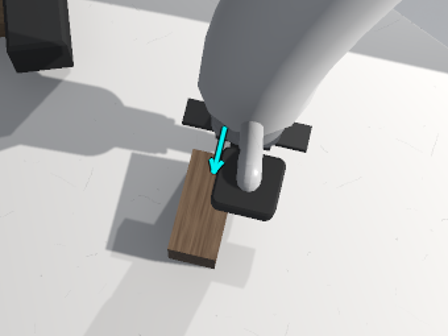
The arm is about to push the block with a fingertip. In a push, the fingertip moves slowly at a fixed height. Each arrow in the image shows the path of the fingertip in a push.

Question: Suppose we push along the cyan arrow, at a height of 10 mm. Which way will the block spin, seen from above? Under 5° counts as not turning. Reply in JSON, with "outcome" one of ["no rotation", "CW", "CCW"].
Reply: {"outcome": "no rotation"}
